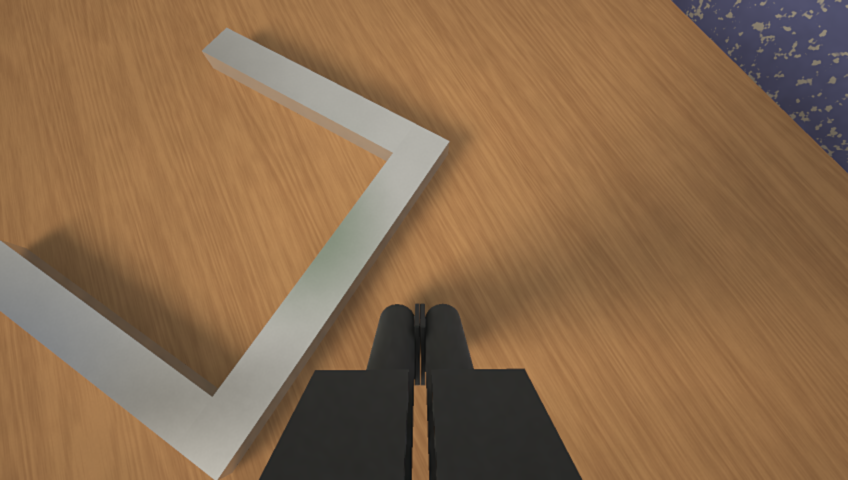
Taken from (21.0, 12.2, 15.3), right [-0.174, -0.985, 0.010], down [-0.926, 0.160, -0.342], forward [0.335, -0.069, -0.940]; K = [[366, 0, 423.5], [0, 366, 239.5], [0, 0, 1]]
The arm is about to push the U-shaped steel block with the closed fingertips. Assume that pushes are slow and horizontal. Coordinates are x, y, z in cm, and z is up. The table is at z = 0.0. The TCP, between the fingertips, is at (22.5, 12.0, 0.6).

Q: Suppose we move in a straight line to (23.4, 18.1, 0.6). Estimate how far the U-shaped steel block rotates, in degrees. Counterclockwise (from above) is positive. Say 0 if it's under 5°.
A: -17

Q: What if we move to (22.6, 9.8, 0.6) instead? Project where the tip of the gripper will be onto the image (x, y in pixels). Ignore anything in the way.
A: (472, 319)
